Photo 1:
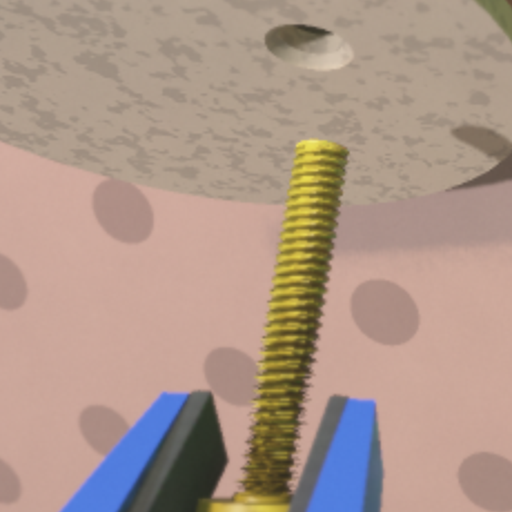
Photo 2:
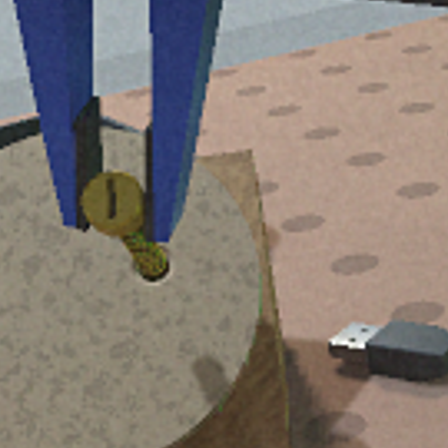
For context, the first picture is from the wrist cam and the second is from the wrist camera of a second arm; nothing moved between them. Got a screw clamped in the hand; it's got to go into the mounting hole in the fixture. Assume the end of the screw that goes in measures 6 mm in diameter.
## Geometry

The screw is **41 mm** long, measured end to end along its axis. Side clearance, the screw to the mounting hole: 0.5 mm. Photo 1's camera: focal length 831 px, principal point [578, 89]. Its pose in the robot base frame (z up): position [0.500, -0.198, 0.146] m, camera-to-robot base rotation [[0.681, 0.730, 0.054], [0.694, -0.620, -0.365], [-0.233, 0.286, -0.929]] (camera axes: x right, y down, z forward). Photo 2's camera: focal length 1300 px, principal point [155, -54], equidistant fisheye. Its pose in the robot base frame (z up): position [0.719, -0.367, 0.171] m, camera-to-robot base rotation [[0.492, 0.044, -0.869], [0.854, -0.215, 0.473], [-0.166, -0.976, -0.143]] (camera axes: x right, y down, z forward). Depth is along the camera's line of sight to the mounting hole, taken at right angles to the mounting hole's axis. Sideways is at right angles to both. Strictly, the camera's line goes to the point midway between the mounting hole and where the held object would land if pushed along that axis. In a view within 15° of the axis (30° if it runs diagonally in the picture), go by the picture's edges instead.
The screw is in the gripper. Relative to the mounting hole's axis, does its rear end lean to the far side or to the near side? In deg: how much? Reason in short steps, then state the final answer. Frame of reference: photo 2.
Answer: Tip at [153, 262]
30 mm back along its center line: [123, 217]
If it were straight, that would be at [127, 203]
The difference has a component of 11.1 px to the near side
At about 4.72 px/mm, that's 11.1 / 4.72 = 2.4 mm
Its rear end leans asin(2.4 / 30) = 5° that way, so its tip points to the far side
So: Near side, 5 deg
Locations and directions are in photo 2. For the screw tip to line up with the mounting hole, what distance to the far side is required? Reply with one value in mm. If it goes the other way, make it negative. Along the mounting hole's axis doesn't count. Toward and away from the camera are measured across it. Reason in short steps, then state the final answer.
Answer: Photo 2: tip at [153, 262], mounting hole at [152, 264]
Photo 1: tip at [323, 147], mounting hole at [309, 48]
Let g be the gap along the axis, d the offset away from photo 2's camera, and s the offset to the right in photo 2
s ≈ 0.2 mm
In photo 2 it looks 0.4 mm out along the axis: 0.41 g + 0.91 d = 0.4
In photo 1 it looks 10.5 mm out along the axis: 0.87 g - 0.28 d - 0.41 s = 10.5
Solving: g = 10.7 mm, d = -4.4 mm
So: 4.4
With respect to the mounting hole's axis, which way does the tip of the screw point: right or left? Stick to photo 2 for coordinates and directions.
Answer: Right
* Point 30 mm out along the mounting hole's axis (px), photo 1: [250, 311]
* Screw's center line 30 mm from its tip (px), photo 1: [273, 439]
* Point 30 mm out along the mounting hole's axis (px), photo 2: [128, 208]
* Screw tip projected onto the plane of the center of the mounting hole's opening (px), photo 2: [160, 281]
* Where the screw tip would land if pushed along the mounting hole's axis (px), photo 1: [339, 64]
